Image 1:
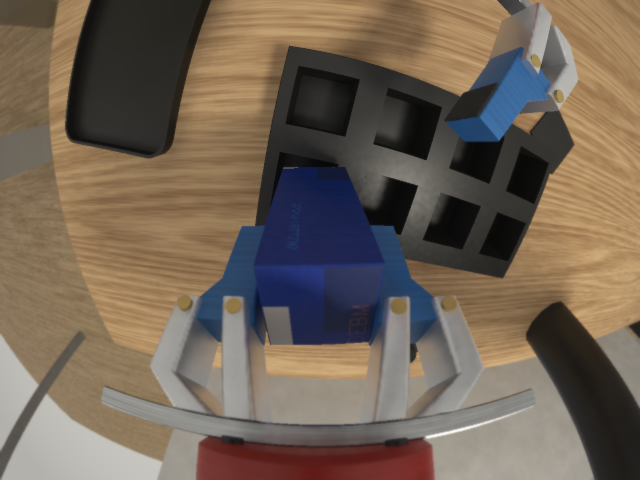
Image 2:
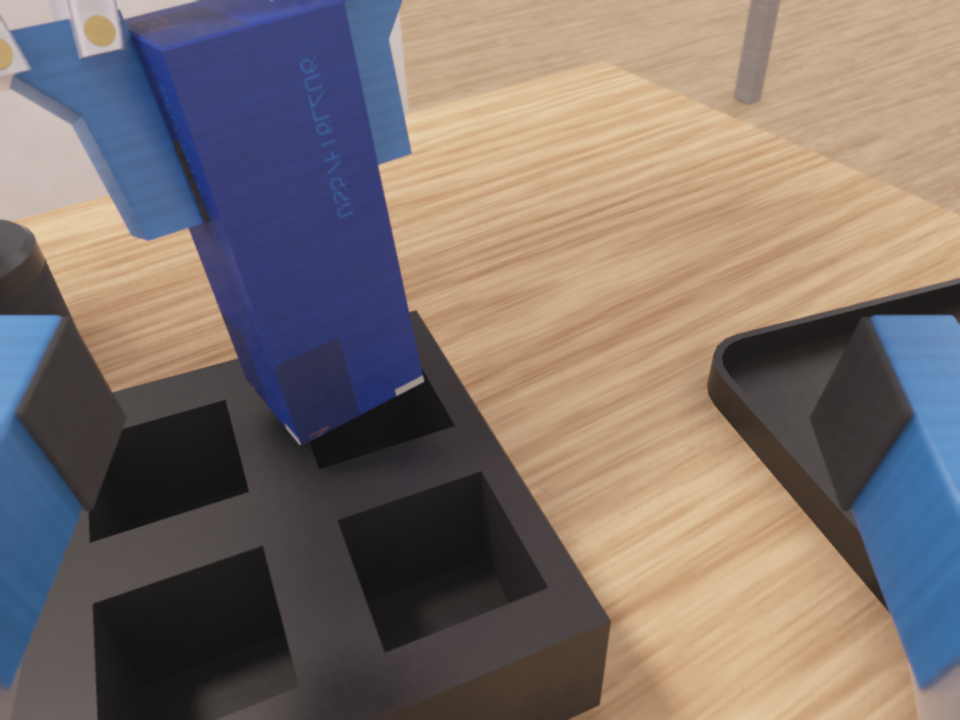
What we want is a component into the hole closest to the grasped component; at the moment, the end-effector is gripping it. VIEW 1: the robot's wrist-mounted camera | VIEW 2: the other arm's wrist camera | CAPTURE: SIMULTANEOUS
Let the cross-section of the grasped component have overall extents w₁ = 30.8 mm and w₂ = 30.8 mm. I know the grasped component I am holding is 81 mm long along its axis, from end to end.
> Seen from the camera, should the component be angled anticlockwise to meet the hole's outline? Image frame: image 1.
No
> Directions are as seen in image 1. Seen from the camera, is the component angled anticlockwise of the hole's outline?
Yes
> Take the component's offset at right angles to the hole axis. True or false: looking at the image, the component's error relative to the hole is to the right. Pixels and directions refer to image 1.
True
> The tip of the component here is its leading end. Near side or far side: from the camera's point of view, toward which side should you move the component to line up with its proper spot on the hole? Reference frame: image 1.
Near side
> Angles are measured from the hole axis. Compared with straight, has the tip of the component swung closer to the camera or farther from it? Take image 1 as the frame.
closer
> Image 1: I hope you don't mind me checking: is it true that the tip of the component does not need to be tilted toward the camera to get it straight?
Yes
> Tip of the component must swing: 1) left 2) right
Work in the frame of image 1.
2
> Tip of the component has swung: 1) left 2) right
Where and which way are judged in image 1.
1
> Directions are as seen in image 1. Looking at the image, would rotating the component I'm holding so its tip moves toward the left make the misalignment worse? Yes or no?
Yes
